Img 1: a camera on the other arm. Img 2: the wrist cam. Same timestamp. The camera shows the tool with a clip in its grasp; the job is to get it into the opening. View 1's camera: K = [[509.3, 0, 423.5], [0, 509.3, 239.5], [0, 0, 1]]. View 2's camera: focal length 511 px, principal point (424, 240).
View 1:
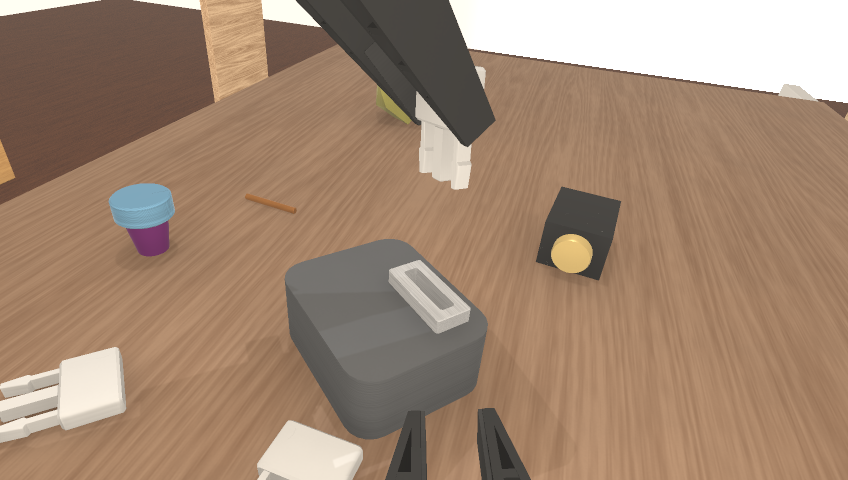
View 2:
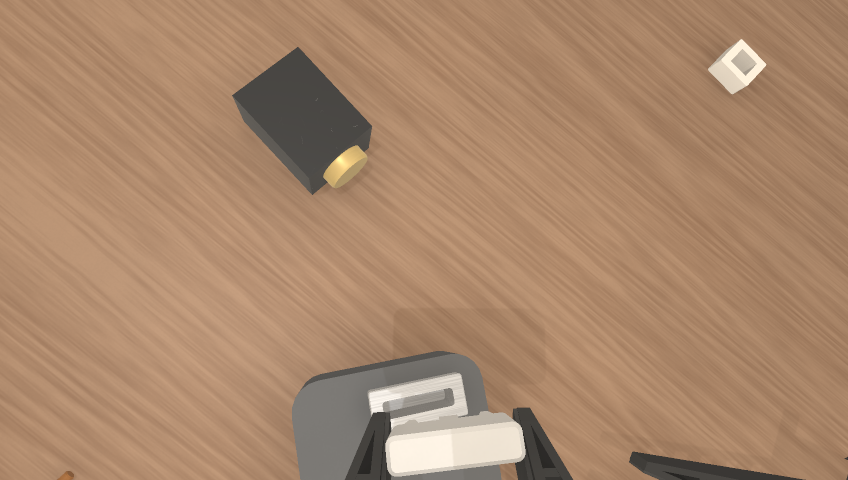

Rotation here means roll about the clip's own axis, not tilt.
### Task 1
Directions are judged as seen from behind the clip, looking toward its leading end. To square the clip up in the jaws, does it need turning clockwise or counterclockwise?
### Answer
Clockwise
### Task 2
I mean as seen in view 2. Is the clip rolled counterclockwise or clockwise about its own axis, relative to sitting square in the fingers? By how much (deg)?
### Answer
5° counterclockwise
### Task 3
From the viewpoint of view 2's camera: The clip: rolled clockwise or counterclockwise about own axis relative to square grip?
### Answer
Counterclockwise
